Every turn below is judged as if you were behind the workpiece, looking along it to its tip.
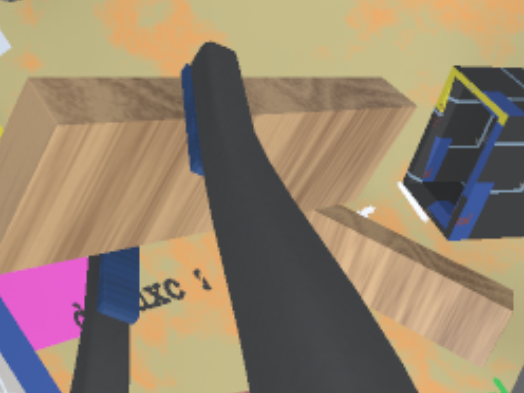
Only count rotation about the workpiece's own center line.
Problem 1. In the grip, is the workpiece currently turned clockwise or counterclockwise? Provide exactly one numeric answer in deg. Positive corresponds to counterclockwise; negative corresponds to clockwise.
4.5
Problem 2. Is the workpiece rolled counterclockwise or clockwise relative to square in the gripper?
Counterclockwise
